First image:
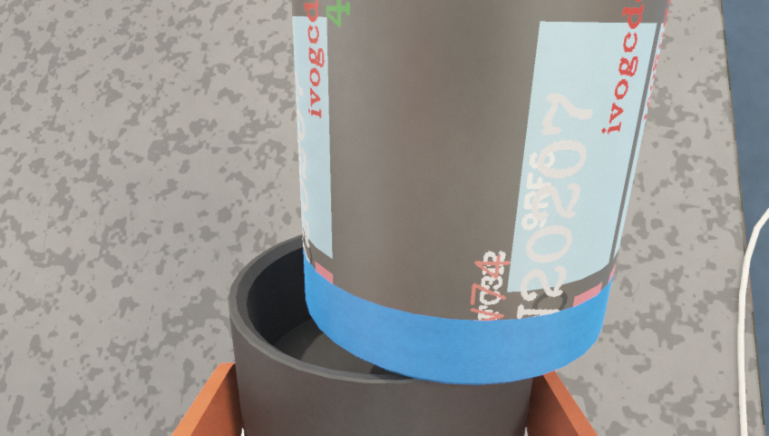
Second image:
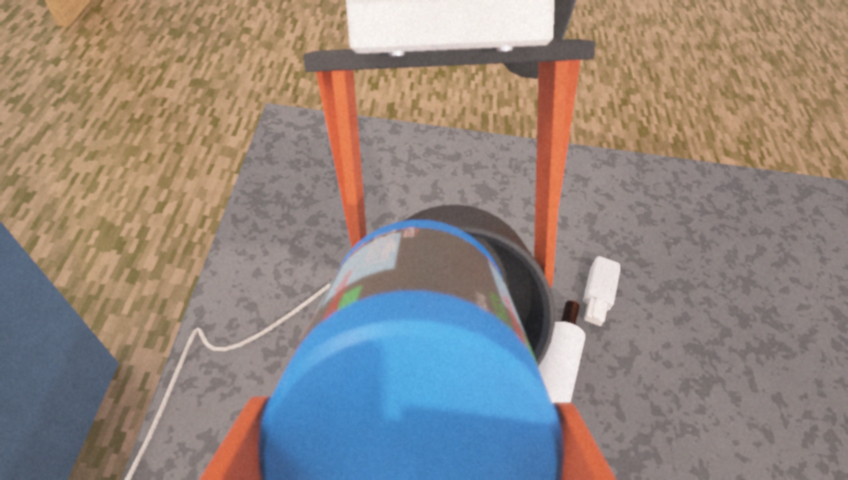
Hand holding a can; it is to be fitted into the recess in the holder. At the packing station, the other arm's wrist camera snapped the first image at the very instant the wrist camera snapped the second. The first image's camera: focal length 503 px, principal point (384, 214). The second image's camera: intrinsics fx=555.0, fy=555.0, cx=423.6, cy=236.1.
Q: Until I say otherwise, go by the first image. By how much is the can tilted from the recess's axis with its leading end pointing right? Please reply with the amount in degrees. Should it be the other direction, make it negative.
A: -1
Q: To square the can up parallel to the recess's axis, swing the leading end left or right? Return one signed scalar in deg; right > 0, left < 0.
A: +1
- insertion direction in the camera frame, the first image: [-0.01, 0.93, 0.36]
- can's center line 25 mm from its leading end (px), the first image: (457, 184)
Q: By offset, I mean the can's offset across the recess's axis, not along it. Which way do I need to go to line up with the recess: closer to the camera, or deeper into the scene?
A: Deeper into the scene.
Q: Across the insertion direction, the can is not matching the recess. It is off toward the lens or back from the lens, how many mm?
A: Toward the lens, 7.1 mm.
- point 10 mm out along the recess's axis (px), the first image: (385, 240)
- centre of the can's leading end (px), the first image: (449, 294)
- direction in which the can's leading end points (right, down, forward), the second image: [0.01, -0.24, 0.97]
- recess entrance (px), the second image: (457, 321)
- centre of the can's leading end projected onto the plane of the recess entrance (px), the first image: (448, 298)
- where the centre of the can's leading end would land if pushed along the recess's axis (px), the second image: (418, 301)
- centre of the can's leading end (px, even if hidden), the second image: (418, 302)
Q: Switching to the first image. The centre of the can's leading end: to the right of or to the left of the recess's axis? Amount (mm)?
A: 14.3 mm right
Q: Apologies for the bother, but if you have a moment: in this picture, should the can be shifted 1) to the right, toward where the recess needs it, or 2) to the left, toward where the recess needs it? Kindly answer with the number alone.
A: 2
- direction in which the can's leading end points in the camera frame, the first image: [-0.02, 0.93, 0.37]
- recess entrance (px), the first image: (385, 279)
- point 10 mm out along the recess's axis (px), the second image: (459, 333)
